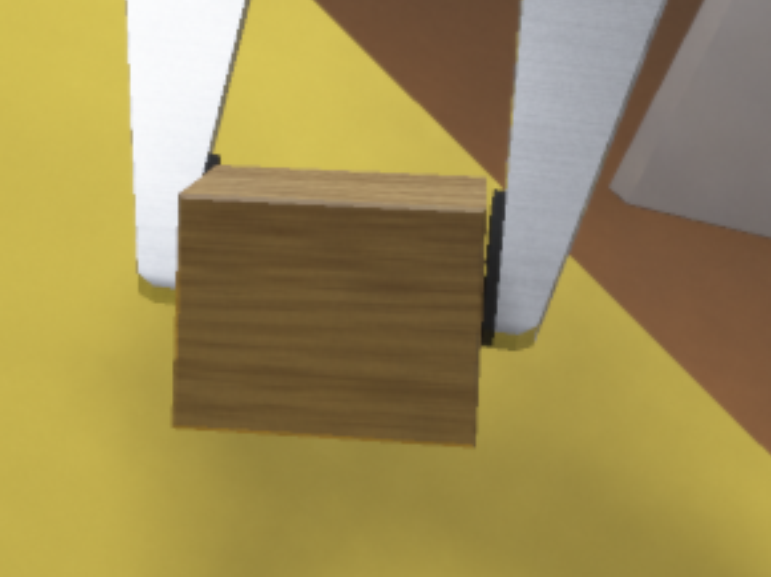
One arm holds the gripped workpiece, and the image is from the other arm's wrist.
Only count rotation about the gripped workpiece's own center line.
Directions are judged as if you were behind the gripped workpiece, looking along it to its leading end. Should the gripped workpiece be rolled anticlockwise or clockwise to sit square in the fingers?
anticlockwise
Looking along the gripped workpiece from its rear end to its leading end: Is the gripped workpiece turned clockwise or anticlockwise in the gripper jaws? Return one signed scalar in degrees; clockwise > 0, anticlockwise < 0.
5
